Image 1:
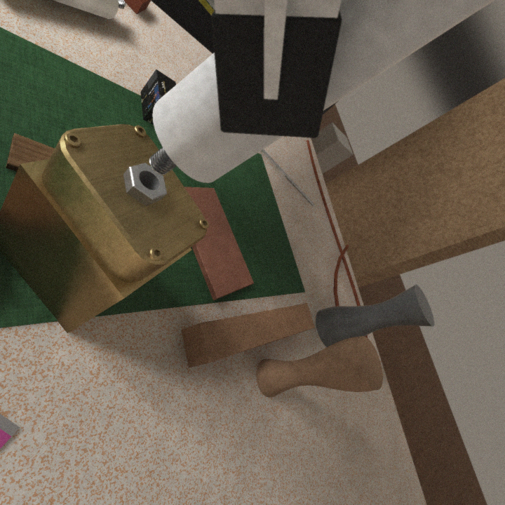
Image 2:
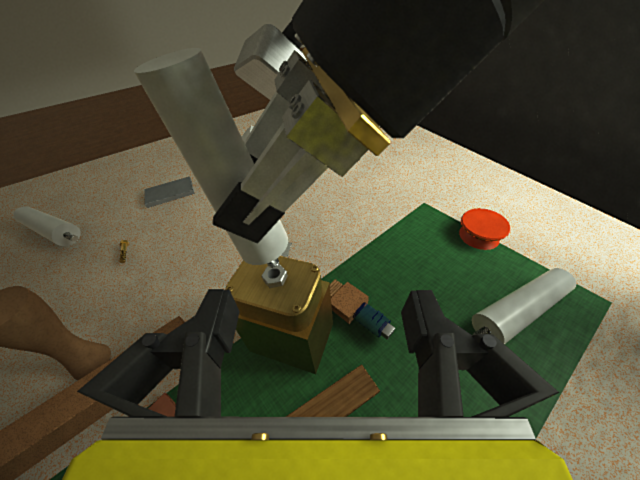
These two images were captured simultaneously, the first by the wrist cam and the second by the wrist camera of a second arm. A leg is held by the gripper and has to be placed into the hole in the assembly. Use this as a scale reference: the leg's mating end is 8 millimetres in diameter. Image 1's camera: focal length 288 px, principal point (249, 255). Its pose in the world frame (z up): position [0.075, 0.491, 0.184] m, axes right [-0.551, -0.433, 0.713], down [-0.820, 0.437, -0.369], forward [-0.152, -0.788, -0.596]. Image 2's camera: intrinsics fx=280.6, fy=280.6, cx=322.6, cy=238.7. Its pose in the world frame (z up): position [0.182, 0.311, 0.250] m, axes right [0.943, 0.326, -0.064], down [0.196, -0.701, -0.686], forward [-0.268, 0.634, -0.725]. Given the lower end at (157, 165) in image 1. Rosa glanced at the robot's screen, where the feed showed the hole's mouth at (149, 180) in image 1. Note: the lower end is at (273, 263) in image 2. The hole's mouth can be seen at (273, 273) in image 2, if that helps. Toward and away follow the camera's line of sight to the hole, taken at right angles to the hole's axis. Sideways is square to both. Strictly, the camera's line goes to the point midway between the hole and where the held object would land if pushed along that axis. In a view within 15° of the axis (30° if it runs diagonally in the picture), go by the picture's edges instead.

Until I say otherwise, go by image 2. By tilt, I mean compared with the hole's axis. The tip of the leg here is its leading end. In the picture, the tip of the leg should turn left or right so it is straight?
left
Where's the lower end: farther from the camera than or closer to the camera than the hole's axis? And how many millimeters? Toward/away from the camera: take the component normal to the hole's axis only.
0.5 mm farther
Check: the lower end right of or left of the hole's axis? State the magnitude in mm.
1.8 mm right
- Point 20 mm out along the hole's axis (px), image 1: (177, 151)
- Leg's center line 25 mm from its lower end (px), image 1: (205, 130)
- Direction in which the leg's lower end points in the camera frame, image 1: [-0.79, 0.29, 0.54]
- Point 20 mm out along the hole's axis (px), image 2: (267, 254)
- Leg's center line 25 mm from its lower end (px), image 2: (260, 237)
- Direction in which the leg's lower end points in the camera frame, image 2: [0.19, 0.67, 0.72]
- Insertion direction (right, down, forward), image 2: [0.06, 0.69, 0.72]
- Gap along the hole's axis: 9.5 mm
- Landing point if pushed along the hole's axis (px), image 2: (276, 272)
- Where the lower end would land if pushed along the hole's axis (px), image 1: (145, 179)
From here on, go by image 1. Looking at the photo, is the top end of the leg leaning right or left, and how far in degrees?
Right, 7°
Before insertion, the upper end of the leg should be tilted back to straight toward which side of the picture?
Left
